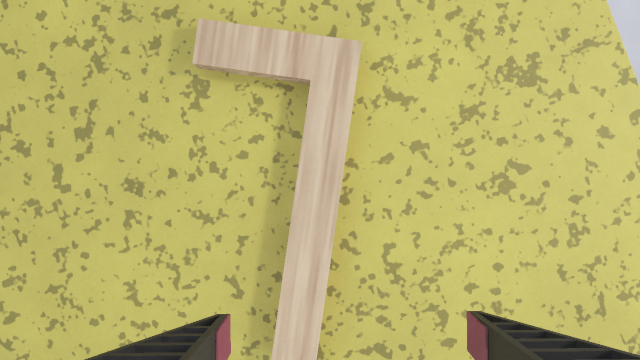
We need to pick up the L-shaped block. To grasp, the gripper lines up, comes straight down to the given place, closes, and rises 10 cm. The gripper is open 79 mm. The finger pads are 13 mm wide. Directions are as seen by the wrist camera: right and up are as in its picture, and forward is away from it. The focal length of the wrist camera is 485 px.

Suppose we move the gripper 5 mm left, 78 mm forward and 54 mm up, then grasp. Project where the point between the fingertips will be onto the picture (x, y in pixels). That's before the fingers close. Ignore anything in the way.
[329, 173]

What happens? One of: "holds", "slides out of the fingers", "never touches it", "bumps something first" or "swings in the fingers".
holds
